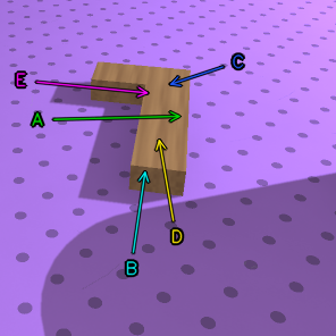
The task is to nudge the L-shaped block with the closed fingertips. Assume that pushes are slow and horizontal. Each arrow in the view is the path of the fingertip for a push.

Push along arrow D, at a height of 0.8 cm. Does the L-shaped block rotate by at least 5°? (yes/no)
no
